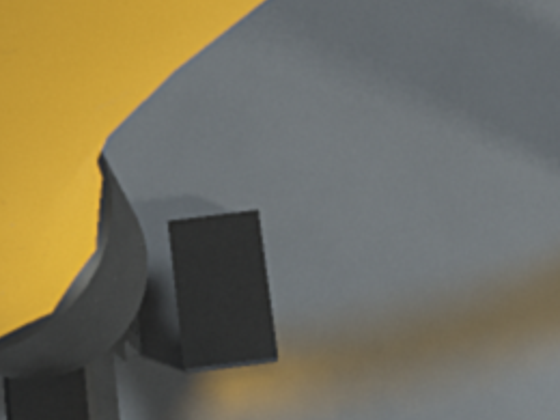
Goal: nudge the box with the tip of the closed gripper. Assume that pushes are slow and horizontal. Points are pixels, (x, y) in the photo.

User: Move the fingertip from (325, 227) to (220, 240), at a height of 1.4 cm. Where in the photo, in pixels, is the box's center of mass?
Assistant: (223, 292)

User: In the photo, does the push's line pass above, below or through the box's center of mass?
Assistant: Above it

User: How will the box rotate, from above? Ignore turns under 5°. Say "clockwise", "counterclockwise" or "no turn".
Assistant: counterclockwise
